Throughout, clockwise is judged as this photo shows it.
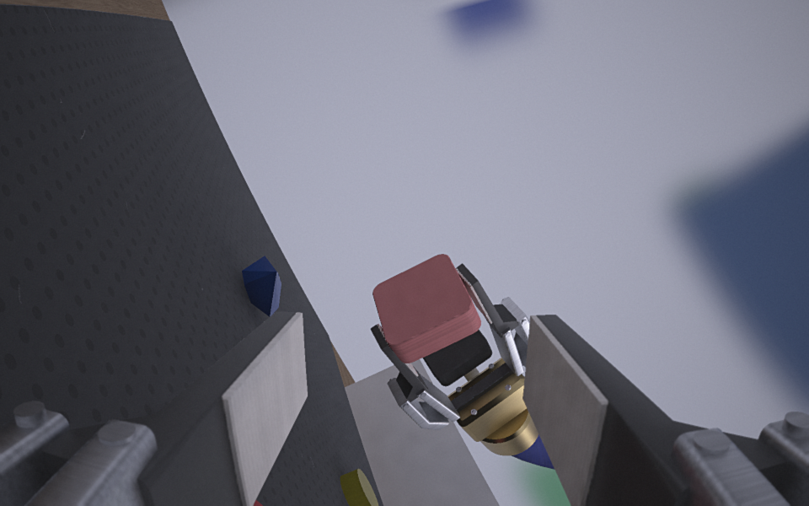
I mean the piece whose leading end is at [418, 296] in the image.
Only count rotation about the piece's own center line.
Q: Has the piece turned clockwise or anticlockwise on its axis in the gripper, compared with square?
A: clockwise
